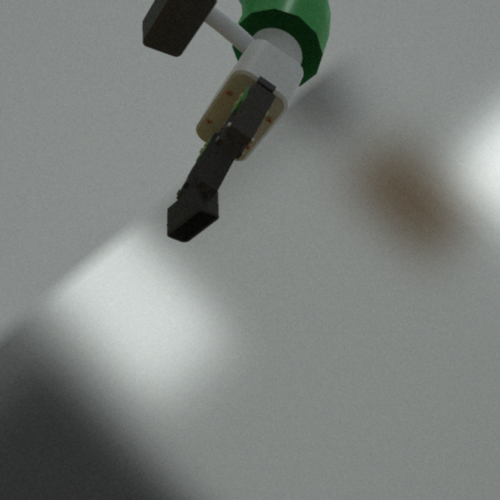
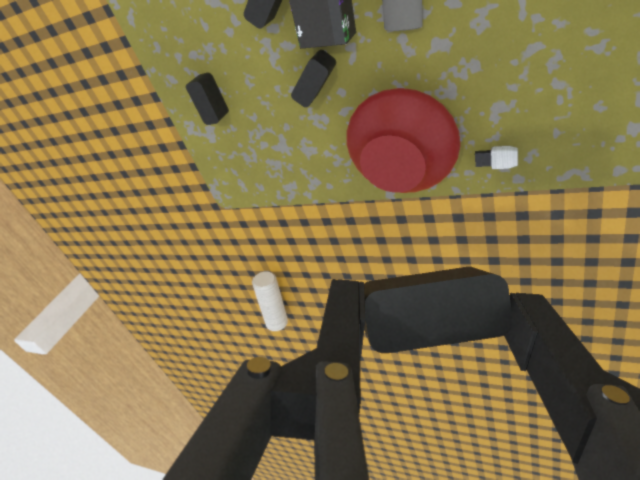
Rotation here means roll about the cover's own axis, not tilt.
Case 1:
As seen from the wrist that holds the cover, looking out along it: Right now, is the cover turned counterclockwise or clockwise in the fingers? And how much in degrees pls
Counterclockwise, 12 deg
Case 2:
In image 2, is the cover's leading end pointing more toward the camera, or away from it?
Away
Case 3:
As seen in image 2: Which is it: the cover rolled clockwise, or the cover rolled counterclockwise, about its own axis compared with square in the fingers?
Counterclockwise
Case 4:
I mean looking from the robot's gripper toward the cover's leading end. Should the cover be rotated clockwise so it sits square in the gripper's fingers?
Yes
